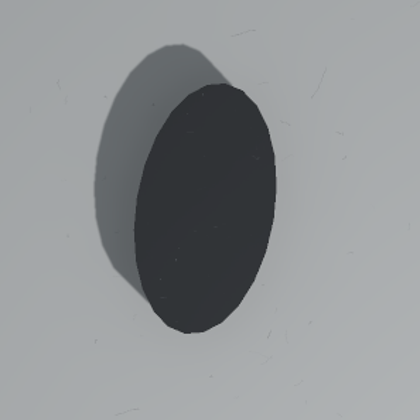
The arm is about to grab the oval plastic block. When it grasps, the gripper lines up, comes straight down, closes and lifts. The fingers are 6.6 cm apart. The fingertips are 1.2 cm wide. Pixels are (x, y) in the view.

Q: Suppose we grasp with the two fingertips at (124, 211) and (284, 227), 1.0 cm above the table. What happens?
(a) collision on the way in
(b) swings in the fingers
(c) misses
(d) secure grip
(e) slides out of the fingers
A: d
